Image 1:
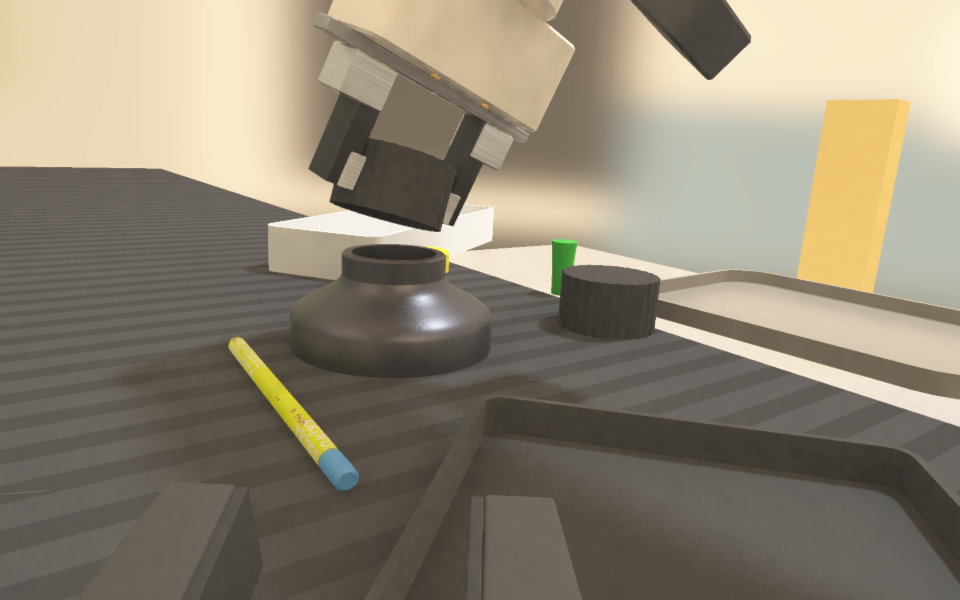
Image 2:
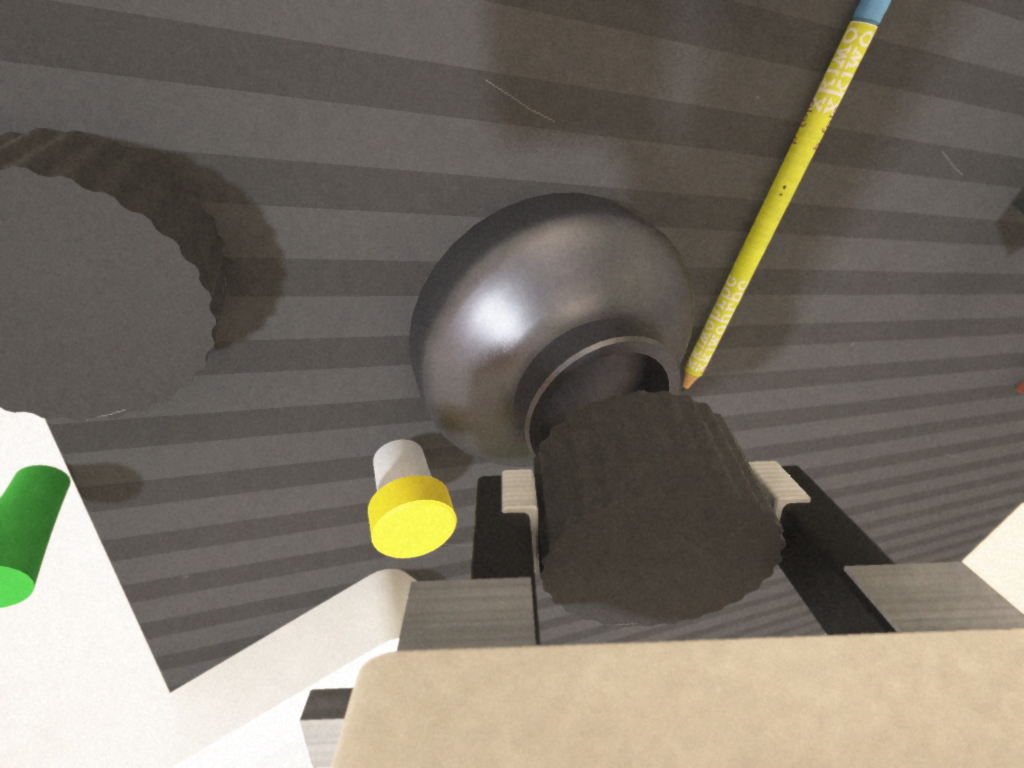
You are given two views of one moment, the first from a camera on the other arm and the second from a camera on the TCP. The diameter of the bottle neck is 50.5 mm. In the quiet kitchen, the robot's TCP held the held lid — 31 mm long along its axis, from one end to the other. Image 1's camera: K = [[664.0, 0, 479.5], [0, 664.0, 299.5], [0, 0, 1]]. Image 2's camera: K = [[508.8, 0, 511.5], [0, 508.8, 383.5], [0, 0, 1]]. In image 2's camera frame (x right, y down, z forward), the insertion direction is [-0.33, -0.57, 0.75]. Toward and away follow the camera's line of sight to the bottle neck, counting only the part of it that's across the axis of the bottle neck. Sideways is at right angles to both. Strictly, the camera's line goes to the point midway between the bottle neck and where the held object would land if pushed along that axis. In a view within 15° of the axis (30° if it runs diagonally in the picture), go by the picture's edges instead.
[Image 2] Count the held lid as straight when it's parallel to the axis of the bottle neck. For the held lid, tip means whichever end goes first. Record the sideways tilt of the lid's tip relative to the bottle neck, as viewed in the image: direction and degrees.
Right, 15°
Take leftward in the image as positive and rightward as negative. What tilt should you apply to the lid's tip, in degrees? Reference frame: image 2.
15°
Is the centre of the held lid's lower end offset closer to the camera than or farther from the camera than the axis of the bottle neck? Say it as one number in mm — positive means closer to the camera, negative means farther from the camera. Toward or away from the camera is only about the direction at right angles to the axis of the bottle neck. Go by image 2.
-6
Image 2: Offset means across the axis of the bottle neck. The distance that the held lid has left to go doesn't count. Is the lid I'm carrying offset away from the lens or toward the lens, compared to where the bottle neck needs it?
It's offset away from the lens.
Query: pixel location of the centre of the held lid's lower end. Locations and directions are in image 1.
[385, 217]
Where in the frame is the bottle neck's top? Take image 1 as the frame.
[394, 252]
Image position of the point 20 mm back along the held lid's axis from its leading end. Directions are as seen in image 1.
[395, 177]
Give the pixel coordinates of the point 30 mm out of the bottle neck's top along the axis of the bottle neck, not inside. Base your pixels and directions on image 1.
[395, 189]
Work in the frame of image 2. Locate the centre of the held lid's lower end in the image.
[631, 467]
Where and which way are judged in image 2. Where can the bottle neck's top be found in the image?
[606, 412]
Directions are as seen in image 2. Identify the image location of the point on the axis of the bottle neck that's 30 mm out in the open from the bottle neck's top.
[663, 487]
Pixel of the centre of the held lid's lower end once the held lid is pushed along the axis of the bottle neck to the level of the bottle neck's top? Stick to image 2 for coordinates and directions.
[604, 430]
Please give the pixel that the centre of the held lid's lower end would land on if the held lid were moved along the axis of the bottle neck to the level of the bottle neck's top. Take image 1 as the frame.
[385, 249]
